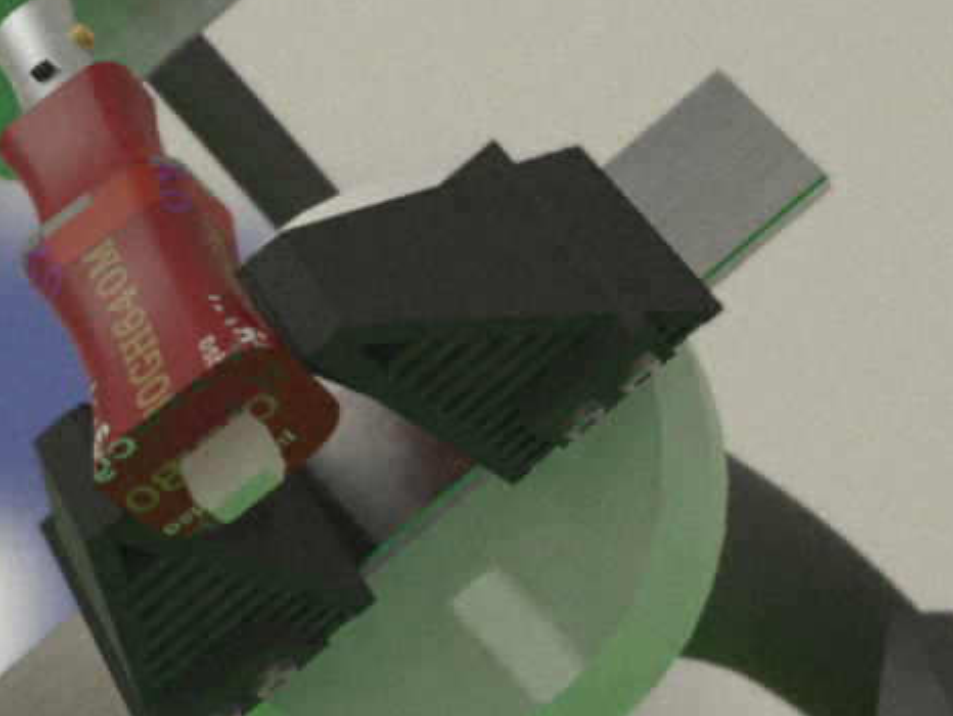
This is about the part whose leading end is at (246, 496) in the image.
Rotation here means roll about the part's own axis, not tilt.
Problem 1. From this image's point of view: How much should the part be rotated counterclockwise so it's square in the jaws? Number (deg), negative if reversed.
+5
